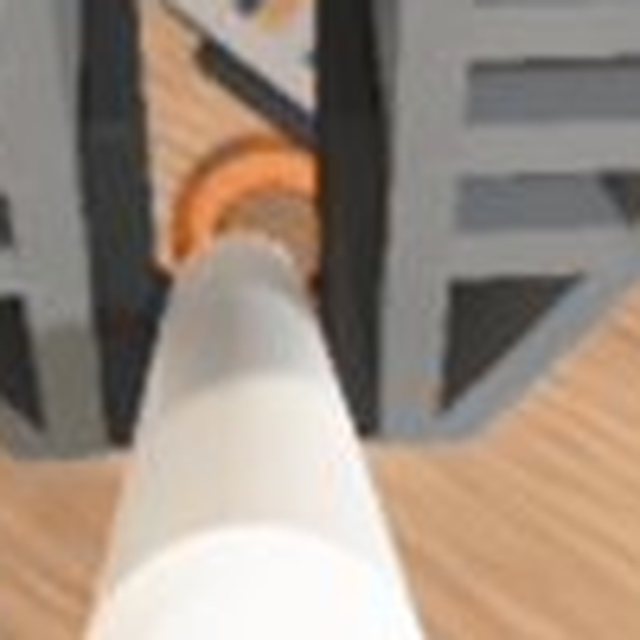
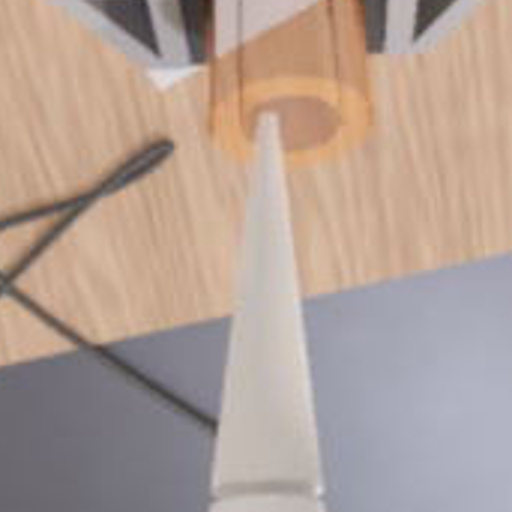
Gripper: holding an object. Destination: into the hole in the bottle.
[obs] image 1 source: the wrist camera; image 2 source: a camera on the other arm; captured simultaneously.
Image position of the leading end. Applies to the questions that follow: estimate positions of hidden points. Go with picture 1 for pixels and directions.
(236, 253)
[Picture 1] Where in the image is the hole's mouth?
(273, 246)
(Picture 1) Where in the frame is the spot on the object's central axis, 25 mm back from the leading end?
(237, 291)
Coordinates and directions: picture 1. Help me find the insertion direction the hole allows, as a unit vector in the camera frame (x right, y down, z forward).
[-0.02, -0.03, 1.00]
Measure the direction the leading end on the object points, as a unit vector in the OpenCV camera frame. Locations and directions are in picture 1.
[-0.04, -0.09, 1.00]
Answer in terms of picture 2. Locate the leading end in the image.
(267, 116)
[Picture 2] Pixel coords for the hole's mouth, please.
(291, 124)
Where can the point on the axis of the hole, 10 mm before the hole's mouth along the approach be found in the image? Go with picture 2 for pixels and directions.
(297, 233)
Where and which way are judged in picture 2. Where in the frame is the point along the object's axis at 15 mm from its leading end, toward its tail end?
(267, 294)
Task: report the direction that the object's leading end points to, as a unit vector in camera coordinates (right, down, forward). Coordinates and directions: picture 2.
[-0.03, -0.79, 0.62]
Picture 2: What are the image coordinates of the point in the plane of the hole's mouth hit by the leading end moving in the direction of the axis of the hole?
(267, 114)
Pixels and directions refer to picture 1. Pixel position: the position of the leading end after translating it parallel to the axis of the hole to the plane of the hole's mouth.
(236, 253)
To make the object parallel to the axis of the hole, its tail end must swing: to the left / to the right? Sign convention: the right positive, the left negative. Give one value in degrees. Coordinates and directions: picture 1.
-1
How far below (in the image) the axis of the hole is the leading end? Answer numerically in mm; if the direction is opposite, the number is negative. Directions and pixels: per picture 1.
0.5
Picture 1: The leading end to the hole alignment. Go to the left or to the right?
Right
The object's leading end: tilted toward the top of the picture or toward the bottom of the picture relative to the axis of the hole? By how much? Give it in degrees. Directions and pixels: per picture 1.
3° up
